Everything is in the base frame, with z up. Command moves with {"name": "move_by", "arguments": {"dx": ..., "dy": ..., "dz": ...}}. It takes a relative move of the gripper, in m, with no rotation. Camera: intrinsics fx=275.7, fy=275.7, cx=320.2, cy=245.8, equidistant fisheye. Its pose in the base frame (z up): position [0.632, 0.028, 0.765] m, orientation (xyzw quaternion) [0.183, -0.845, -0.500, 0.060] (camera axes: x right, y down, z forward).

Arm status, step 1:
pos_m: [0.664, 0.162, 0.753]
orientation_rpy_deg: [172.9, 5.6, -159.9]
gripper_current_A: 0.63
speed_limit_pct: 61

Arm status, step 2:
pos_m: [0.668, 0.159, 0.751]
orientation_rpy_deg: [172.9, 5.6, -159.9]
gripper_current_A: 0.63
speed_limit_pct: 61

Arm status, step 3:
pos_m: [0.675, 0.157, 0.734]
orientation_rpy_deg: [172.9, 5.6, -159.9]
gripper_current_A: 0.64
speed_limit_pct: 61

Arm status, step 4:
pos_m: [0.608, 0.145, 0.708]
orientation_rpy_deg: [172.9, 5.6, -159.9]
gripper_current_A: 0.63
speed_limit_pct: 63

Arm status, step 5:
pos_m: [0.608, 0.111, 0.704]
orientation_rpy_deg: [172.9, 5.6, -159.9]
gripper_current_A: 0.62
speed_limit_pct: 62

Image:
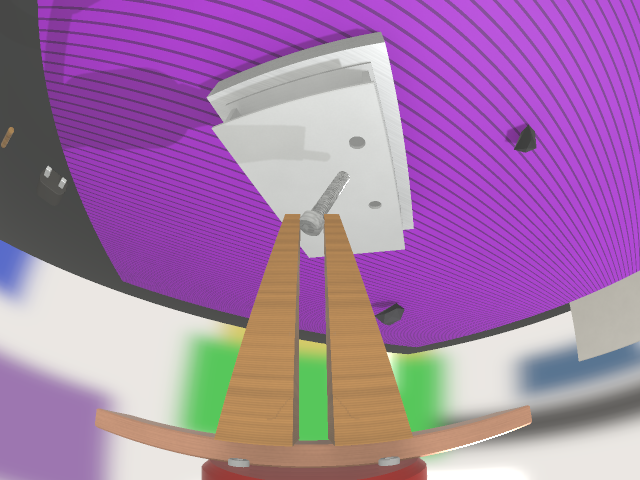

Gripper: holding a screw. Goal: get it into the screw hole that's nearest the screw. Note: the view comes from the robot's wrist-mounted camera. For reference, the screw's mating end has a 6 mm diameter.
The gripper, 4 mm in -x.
{"name": "move_by", "arguments": {"dx": -0.004, "dy": 0.000, "dz": 0.000}}

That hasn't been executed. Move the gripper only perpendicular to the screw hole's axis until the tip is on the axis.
{"name": "move_by", "arguments": {"dx": -0.001, "dy": -0.011, "dz": 0.000}}
